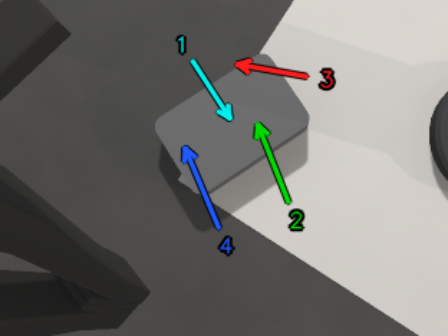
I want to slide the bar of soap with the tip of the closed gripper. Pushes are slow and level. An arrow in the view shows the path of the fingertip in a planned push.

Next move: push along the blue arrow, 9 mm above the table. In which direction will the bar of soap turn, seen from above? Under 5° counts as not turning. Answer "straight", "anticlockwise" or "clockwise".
clockwise
